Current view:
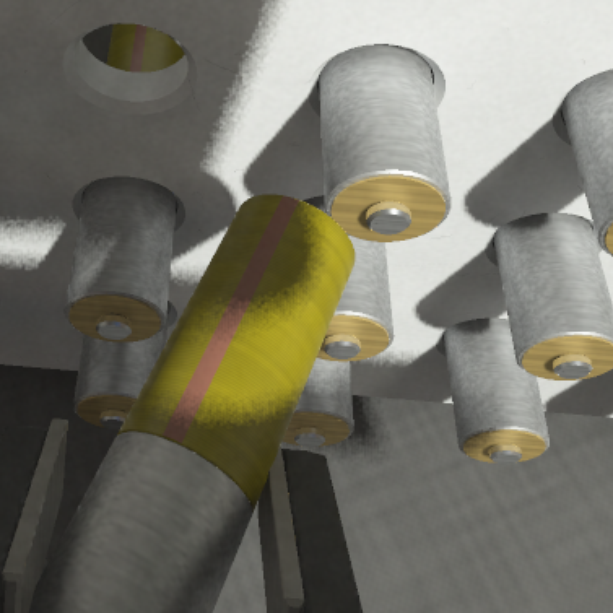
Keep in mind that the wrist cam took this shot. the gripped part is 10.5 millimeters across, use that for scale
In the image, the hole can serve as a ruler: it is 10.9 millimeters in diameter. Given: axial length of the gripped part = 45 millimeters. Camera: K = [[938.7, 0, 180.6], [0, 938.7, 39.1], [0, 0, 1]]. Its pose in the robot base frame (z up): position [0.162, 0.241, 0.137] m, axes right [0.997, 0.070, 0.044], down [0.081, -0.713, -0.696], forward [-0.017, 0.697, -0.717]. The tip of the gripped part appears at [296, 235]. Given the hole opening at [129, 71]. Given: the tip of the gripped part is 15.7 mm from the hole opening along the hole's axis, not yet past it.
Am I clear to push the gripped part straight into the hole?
Not yet. Swing the gripped part's back end 21.9 deg right, pivoting on its tip. Shift the gripped part 15.7 mm left and 1.7 mm towards the camera. Then guide it straight in.

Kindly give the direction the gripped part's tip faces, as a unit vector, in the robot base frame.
[0.37, 0.93, -0.02]

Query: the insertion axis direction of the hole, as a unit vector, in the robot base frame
[0.00, 1.00, 0.00]

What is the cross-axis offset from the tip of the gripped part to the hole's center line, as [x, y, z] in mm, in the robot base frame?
[-15.7, 0.0, 1.3]

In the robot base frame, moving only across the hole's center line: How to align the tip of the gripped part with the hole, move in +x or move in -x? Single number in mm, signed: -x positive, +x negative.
+15.7

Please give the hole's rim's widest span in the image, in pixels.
115 px

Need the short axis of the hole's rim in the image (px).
77 px

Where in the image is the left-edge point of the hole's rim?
[72, 67]

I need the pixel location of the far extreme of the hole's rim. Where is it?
[131, 108]

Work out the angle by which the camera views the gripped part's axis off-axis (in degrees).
55.9 deg

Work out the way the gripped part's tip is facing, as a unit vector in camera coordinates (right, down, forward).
[0.44, -0.62, 0.65]

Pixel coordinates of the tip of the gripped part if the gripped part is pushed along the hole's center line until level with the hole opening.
[293, 93]
